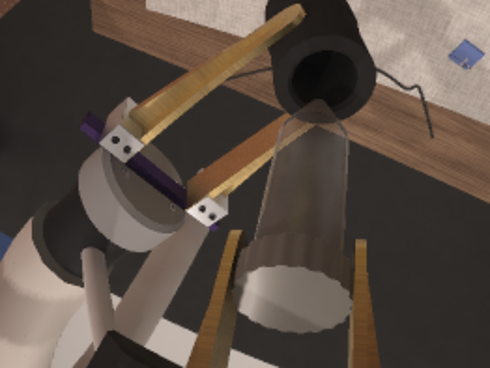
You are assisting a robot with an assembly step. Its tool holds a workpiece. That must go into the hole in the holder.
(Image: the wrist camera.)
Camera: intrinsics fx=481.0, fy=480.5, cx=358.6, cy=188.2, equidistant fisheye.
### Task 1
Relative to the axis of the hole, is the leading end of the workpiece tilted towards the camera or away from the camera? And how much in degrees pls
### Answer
Away, 2.2°
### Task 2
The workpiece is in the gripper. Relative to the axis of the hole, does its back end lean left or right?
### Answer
Left
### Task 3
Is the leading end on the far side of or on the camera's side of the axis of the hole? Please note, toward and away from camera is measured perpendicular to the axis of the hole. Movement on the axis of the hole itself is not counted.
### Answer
Far side
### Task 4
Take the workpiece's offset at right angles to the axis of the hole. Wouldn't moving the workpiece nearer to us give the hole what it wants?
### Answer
Yes
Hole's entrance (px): [325, 82]
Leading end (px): [318, 105]
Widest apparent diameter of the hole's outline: 67 px
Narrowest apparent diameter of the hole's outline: 57 px
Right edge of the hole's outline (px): [358, 74]
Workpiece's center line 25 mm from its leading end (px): [313, 140]
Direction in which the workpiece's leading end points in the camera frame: [0.02, -0.68, 0.73]
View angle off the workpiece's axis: 33.5°
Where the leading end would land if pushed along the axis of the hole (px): [318, 103]
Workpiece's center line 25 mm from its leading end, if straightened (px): [326, 139]
